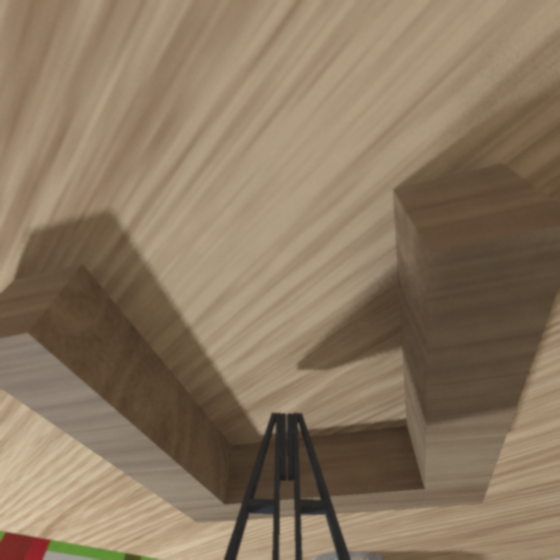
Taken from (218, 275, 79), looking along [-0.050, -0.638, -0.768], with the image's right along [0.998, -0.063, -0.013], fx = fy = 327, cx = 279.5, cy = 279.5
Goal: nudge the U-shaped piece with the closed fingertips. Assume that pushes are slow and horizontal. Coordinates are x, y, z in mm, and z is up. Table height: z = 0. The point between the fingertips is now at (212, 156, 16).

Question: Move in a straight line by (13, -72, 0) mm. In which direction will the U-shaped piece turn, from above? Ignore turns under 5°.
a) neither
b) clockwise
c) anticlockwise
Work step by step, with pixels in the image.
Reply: The push goes from (286, 415) to (318, 485).
In the image, it goes mostly down.
The center of mass is at (299, 430). Projected to the push's height, it's at (300, 435).
The push's line passes through the center of mass.
Pushing down, through the center of mass, slides it with almost no turn.
Answer: a
